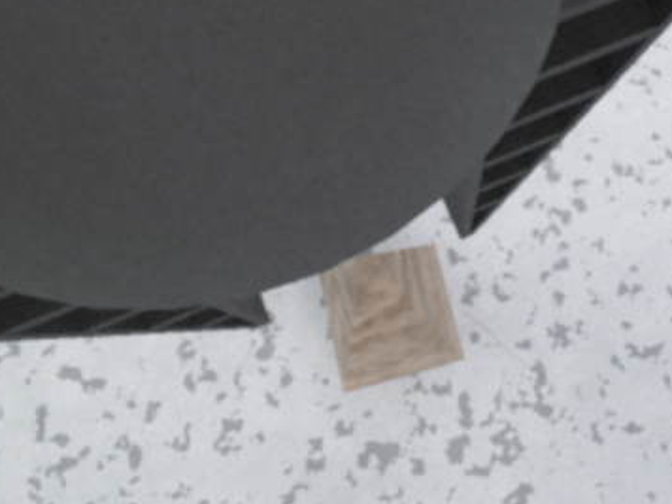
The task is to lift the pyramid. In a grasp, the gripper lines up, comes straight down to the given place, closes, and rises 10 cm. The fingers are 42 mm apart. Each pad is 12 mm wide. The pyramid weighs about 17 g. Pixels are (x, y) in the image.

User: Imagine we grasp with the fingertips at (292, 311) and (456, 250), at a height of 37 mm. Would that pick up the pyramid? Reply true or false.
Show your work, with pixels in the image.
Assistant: Way in: clear.
The fingers overlap it by 26 mm from their tips.
Width at the pads: 16 mm
Once gripped, the pads press on it about 15° from head-on.
Weight: about 17 g
Center of mass: (384, 304), 2 mm horizontally from the middle of where it's gripped
The pads can hold that.
Answer: true
